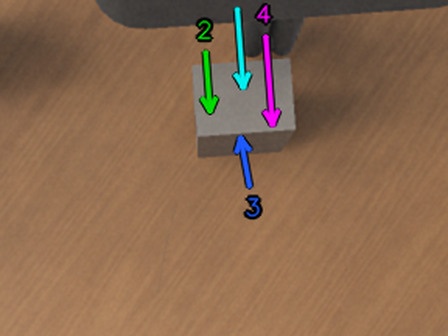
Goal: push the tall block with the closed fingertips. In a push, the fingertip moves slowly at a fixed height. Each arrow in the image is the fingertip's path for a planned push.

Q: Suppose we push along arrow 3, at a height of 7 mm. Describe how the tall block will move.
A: It slides along with almost no turn.
